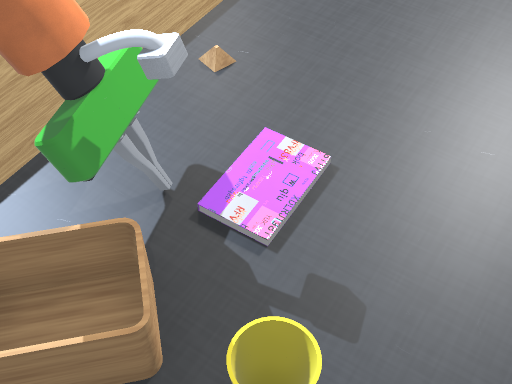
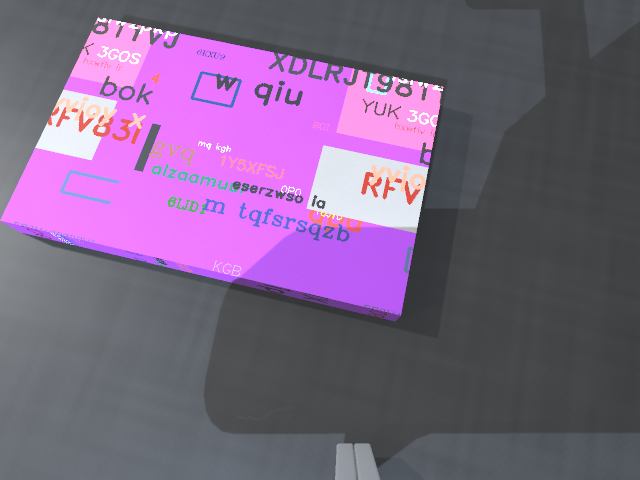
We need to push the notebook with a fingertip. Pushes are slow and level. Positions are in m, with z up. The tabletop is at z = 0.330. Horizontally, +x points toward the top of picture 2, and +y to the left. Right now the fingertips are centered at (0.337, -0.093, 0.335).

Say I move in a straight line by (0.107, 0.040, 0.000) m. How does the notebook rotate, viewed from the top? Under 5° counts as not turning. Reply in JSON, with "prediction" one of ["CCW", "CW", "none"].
{"prediction": "CCW"}

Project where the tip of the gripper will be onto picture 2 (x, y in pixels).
(232, 125)
